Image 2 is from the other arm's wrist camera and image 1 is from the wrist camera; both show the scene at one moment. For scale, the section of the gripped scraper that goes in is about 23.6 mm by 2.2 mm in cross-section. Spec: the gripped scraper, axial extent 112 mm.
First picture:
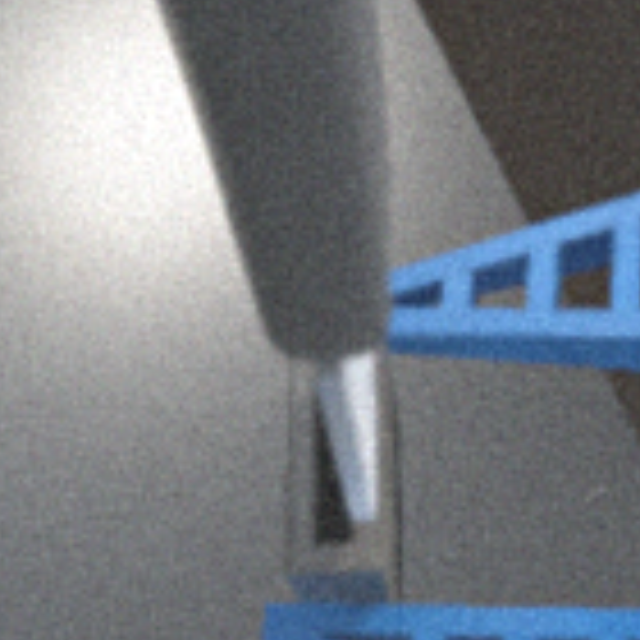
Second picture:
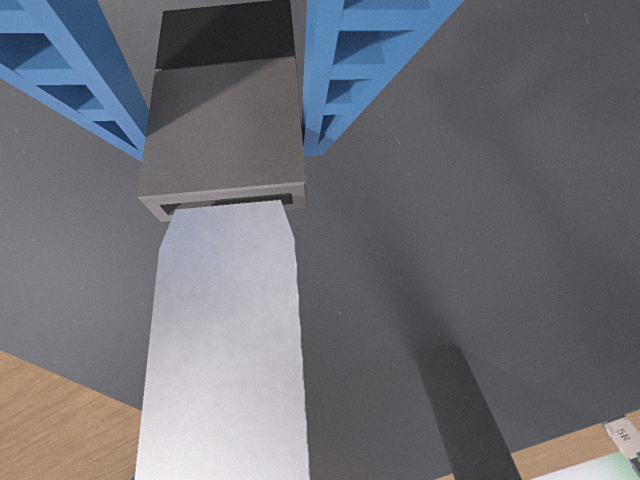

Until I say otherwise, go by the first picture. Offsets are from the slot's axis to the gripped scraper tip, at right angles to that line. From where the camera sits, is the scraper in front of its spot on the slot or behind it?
in front
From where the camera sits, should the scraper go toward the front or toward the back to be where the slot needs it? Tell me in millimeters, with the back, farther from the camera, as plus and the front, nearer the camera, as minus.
+2 mm
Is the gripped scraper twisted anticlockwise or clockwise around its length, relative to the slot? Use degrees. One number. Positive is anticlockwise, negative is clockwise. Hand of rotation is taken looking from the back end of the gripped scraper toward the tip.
0
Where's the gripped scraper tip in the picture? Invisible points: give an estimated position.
[367, 429]
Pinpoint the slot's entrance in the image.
[334, 427]
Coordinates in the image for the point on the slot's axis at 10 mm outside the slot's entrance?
[326, 399]
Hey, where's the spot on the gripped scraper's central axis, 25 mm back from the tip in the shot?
[352, 352]
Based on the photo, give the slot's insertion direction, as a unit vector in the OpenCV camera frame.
[-0.09, 0.36, 0.93]
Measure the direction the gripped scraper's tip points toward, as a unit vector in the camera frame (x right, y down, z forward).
[-0.10, 0.36, 0.93]
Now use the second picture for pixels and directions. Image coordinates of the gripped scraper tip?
[228, 206]
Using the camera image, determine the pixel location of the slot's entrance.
[227, 204]
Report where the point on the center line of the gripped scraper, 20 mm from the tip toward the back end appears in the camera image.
[226, 313]
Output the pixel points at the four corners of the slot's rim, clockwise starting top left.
[158, 204], [291, 192], [293, 203], [167, 215]
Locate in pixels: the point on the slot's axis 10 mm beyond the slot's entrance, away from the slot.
[226, 251]
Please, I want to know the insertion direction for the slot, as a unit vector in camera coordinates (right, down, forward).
[-0.08, -0.91, 0.42]
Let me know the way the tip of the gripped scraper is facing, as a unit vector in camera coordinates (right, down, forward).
[-0.08, -0.90, 0.42]
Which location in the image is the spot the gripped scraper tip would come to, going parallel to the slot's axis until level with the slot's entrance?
[229, 194]
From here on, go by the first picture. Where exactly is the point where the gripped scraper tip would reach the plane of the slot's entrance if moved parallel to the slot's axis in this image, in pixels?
[368, 436]
